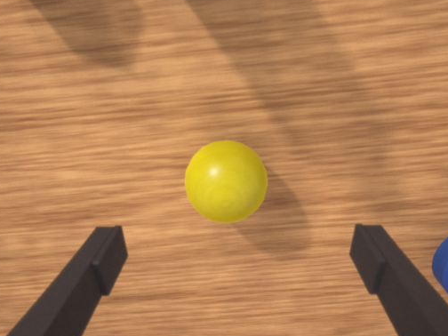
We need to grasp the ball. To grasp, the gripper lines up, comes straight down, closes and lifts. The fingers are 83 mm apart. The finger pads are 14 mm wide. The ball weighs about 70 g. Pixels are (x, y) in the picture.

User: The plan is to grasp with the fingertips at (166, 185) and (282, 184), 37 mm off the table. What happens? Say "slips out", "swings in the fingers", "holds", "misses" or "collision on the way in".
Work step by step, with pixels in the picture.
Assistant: Way in: clear.
The fingers overlap it by 23 mm from their tips.
Width at the pads: 57 mm
Once gripped, the pads press on it about 10° from head-on.
Weight: about 70 g
Center of mass: (226, 181), 1 mm horizontally from the middle of where it's gripped
The pads can hold that.
Answer: holds
